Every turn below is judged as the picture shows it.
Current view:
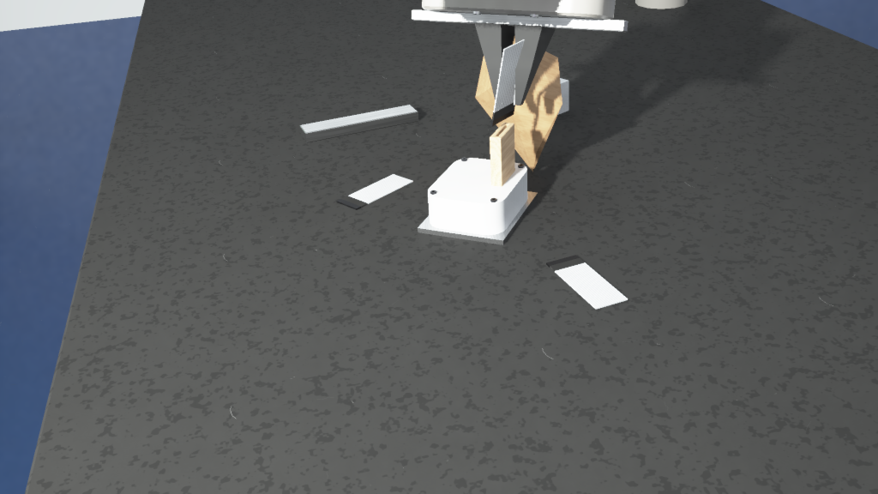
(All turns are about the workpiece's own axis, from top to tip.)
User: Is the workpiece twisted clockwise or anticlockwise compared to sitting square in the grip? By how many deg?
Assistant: Clockwise, 24 deg
